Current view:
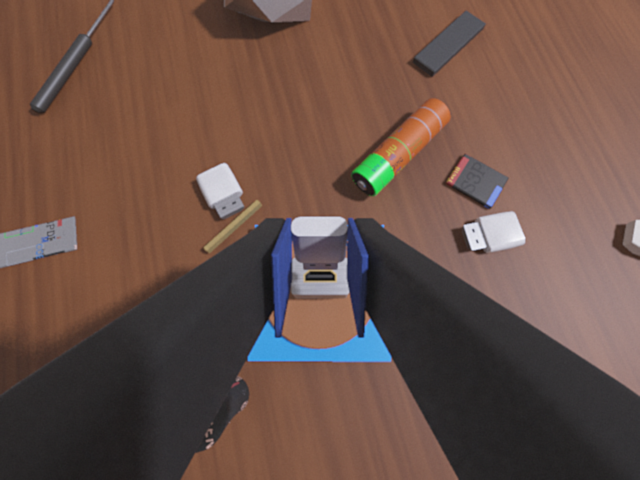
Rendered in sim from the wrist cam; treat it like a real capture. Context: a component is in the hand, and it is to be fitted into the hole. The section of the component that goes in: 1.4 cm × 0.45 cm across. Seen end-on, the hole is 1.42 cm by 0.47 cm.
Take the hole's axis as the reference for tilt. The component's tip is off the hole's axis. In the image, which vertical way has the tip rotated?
Down
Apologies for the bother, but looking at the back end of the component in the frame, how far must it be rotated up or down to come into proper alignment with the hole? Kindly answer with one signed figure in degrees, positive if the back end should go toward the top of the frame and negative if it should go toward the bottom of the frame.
-16°
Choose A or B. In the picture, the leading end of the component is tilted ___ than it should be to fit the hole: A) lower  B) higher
A
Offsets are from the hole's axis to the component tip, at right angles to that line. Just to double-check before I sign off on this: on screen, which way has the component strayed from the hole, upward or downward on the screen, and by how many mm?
Upward, 0.7 mm
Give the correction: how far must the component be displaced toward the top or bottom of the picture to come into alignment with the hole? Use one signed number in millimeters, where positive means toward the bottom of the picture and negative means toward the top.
+0.7 mm
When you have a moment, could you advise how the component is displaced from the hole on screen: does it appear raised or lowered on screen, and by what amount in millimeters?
Raised, 0.7 mm
